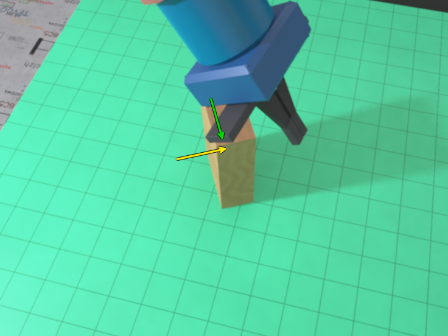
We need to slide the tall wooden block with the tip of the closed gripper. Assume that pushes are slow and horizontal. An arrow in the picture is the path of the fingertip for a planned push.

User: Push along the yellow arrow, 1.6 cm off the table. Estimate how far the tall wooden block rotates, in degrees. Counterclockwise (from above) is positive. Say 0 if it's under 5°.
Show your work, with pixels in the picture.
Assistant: The push goes from [177, 159] to [224, 148].
In the picture, it goes mostly right.
The center of mass is at [227, 145]. Projected to the push's height, it's at [228, 166].
The push's line passes above the center of mass.
Pushing right, above the center of mass, turns it clockwise.
Answer: -29
